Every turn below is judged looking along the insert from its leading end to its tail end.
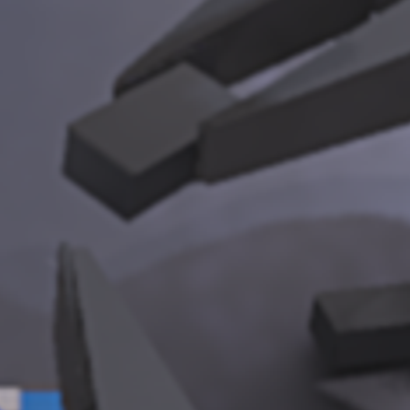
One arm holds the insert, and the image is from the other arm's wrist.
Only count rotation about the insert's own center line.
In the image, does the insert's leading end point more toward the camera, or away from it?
Toward
